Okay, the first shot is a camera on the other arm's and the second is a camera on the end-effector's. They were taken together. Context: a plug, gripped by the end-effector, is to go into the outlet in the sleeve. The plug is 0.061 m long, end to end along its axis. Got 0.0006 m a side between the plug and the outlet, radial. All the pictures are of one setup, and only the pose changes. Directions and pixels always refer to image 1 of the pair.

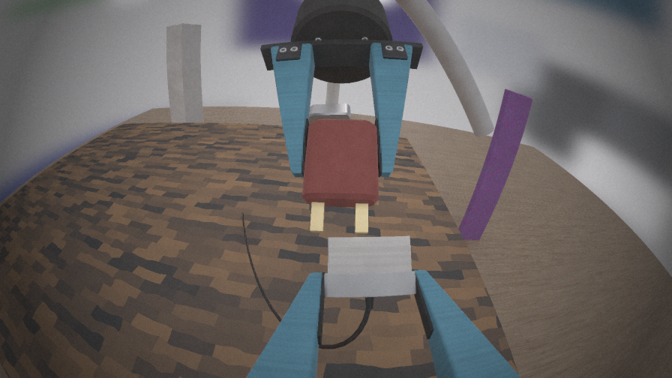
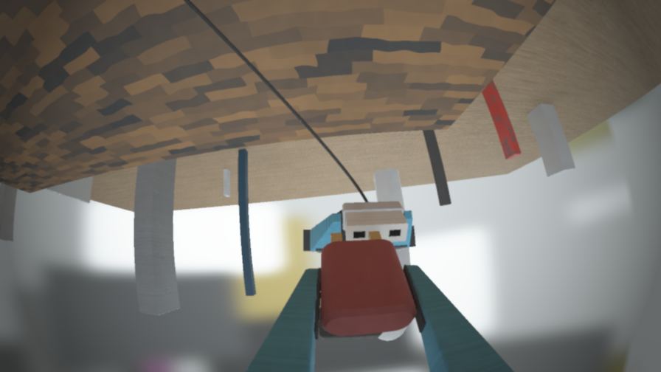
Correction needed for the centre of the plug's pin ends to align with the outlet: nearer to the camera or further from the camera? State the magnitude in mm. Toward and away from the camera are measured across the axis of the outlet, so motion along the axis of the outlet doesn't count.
2.5 mm nearer

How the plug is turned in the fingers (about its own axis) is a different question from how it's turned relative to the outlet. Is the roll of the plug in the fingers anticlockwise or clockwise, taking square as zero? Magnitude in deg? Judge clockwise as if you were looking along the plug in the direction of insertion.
0°

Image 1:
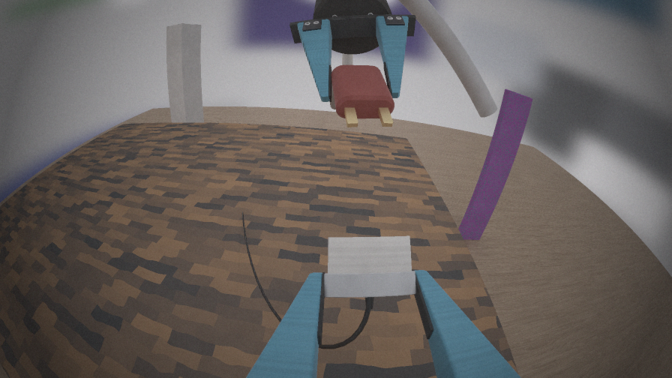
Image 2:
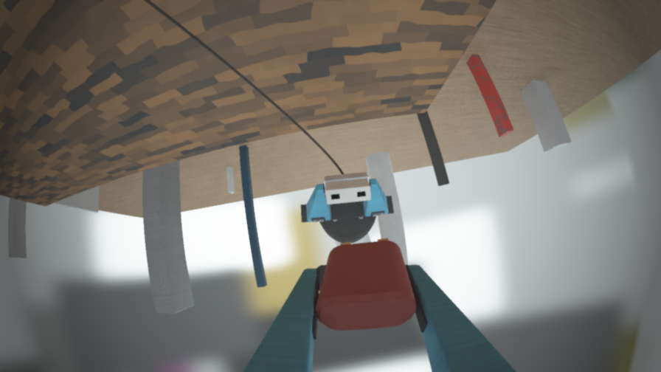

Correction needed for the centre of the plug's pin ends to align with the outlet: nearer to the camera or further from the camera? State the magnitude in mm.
4.8 mm nearer

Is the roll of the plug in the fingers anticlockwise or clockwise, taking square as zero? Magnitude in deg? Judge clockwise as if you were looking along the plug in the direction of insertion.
8° anticlockwise

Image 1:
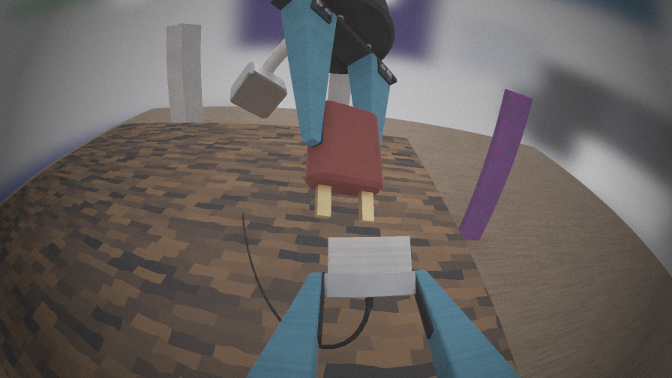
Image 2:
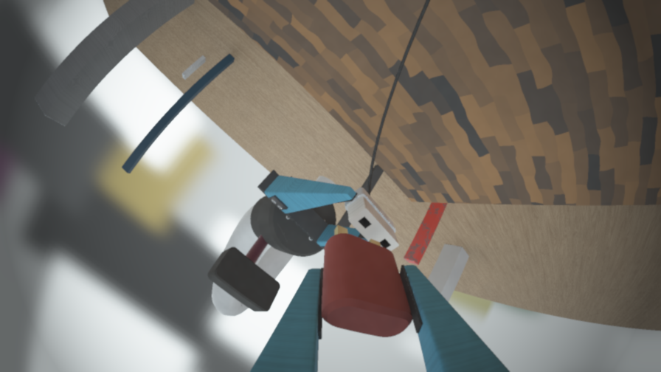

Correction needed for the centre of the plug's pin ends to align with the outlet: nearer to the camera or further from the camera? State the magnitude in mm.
7.1 mm further

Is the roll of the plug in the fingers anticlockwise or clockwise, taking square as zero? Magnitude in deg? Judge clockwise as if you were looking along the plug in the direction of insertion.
27° clockwise

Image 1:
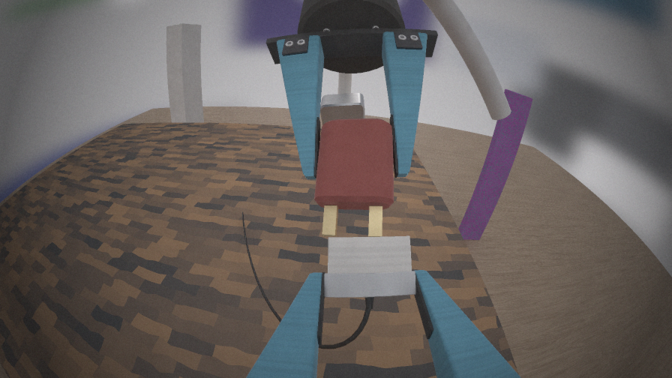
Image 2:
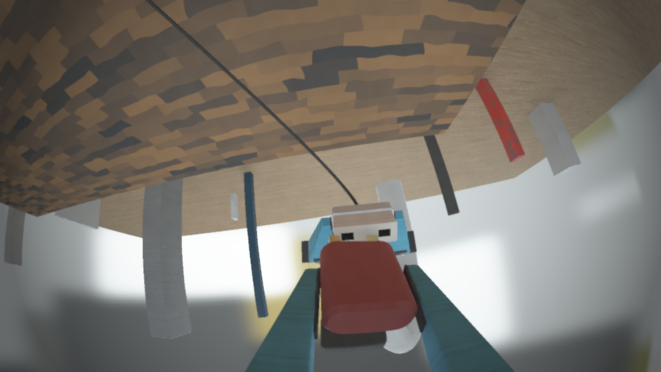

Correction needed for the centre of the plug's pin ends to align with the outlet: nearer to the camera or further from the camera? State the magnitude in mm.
0.9 mm further

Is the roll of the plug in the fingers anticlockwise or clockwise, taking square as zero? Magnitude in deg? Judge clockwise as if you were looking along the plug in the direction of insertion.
4° clockwise

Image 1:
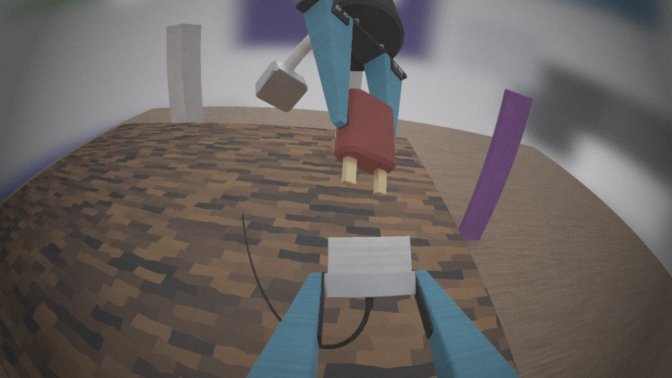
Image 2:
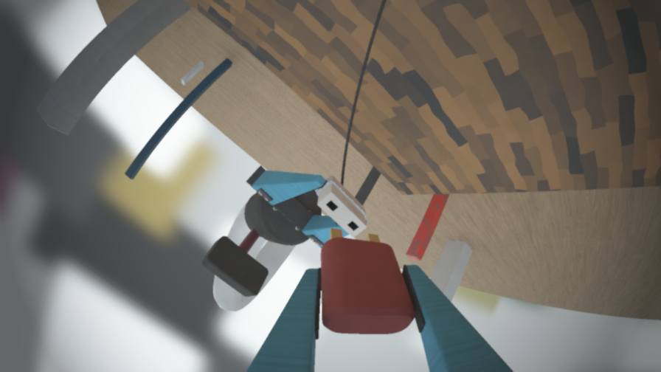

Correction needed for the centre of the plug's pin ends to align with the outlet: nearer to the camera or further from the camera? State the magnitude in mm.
7.5 mm nearer

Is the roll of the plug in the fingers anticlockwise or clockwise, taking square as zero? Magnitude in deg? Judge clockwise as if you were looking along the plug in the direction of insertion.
14° clockwise
